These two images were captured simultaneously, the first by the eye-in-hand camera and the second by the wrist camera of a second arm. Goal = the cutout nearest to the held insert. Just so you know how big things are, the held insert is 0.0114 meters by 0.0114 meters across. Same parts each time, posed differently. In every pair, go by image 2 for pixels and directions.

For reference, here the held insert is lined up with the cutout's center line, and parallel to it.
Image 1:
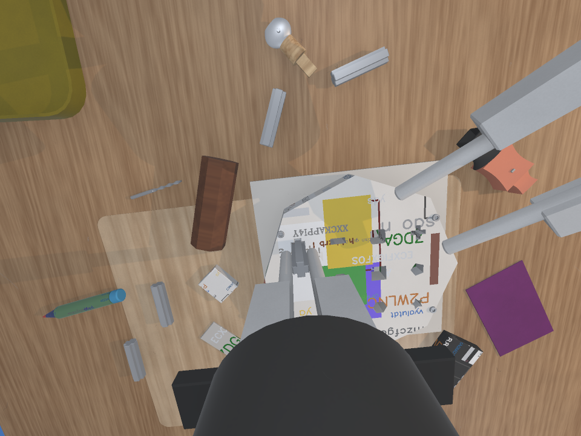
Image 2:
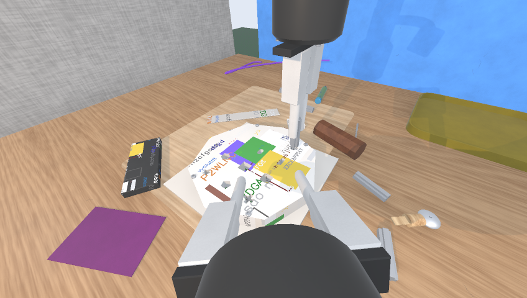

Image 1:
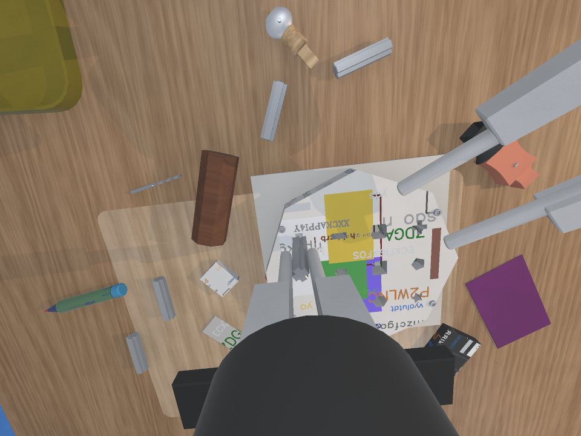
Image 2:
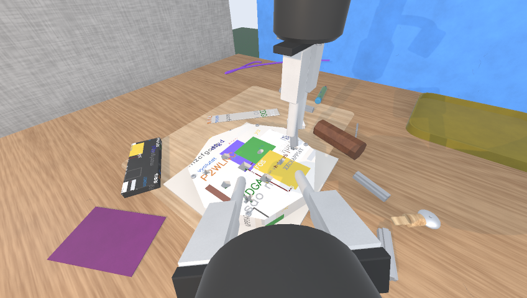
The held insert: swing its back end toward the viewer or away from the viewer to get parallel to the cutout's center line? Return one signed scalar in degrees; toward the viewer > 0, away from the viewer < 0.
6
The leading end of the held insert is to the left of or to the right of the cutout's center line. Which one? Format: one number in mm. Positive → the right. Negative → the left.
0
